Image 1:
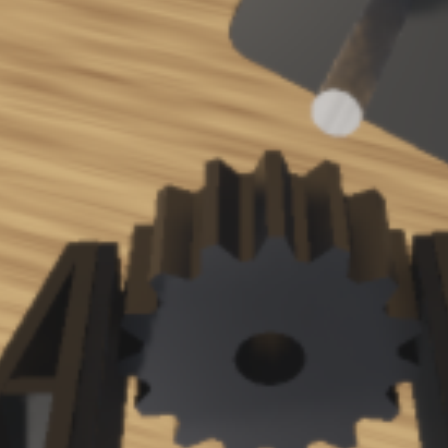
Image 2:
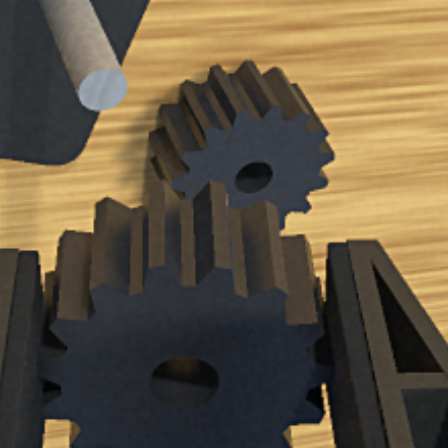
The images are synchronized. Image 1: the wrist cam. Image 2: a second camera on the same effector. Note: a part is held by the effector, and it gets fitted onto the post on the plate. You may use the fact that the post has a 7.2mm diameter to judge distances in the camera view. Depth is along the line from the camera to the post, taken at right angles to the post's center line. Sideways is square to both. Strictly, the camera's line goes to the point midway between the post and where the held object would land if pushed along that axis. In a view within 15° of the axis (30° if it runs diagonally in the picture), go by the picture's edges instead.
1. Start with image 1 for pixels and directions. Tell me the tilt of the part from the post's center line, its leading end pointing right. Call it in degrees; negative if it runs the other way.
-17

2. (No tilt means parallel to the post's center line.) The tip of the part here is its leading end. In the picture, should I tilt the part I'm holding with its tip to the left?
No

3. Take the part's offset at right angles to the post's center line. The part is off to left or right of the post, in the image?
Right
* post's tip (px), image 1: x=336, y=113
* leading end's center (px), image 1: x=267, y=267
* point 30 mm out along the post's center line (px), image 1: x=283, y=220
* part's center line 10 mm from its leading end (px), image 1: x=269, y=325
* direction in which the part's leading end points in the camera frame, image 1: [0.00, -0.55, 0.84]
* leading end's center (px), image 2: x=182, y=291
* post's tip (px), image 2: x=103, y=89
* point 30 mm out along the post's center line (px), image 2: x=162, y=225
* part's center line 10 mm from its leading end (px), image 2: x=183, y=349
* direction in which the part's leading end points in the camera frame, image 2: [0.00, -0.55, 0.84]
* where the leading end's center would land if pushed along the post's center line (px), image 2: x=97, y=94
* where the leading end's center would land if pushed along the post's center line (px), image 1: x=342, y=110

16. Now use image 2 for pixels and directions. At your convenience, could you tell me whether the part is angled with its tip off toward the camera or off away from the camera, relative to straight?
Away

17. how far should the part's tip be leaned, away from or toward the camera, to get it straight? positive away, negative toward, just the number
-10°
